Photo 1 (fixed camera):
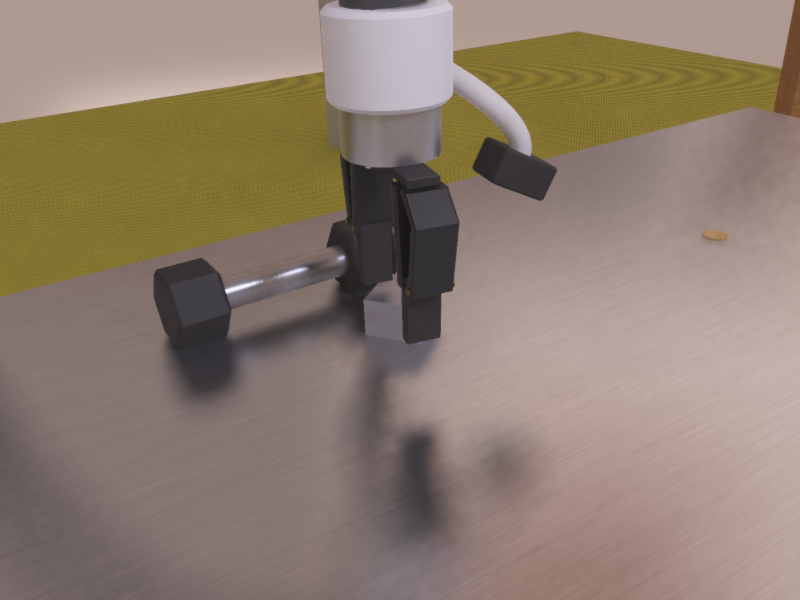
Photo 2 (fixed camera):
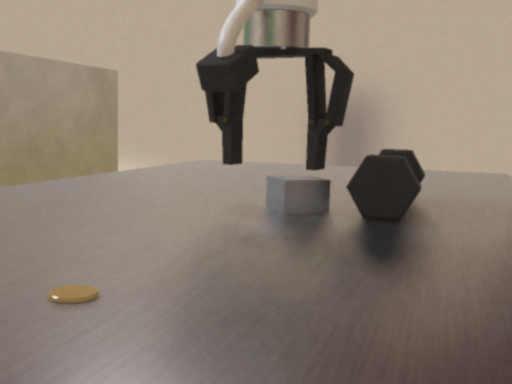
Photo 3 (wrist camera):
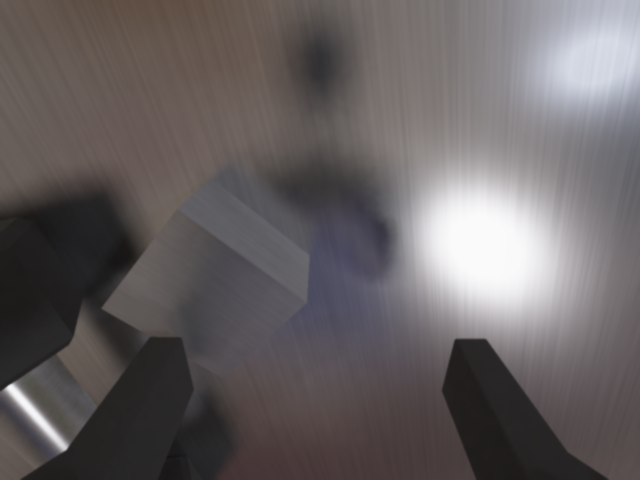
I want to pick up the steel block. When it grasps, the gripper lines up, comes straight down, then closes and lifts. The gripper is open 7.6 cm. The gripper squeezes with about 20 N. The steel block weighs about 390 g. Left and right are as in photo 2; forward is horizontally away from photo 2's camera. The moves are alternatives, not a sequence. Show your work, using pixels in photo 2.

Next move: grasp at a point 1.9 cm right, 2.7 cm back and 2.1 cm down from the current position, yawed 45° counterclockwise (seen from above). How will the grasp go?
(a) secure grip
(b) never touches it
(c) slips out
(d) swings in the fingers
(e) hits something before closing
Open fingertips: (253, 193) and (334, 192)
Their height above the table: 1.4 cm
Way in: clear.
The fingers overlap it by 1.4 cm from their tips.
Width at the pads: 4.2 cm
Once gripped, the pads press on it head-on.
Weight: about 390 g
Center of mass: (297, 193), 0.4 cm horizontally from the middle of where it's gripped
The pads can hold that.
Answer: a

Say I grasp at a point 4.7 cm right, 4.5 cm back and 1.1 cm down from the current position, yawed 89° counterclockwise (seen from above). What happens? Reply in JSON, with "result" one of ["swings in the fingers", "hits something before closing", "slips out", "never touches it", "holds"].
Open fingertips: (310, 189) and (345, 182)
Their height above the table: 2.3 cm
Way in: clear.
The fingers overlap it by 0.5 cm from their tips.
They meet a corner or a slope.
That's too steep for friction to hold.
Answer: {"result": "slips out"}

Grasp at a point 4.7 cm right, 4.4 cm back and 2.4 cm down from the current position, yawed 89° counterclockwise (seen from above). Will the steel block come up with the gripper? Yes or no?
Open fingertips: (310, 204) and (344, 195)
Their height above the table: 1.1 cm
Way in: clear.
The fingers overlap it by 1.7 cm from their tips.
They meet a corner or a slope.
That's too steep for friction to hold.
Answer: No

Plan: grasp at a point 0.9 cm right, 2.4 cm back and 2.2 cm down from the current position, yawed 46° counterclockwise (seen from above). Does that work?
Open fingertips: (241, 194) and (322, 193)
Their height above the table: 1.2 cm
Way in: clear.
The fingers overlap it by 1.6 cm from their tips.
Width at the pads: 4.1 cm
Once gripped, the pads press on it head-on.
Weight: about 390 g
Center of mass: (297, 193), 1.0 cm horizontally from the middle of where it's gripped
The pads can hold that.
Answer: Yes

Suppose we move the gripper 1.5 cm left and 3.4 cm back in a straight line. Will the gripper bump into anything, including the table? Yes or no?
Path of the gripper's tip: (272, 166) to (256, 169)
Height above the table: 3.5 cm to 3.5 cm
Nothing is in the way.
Answer: No
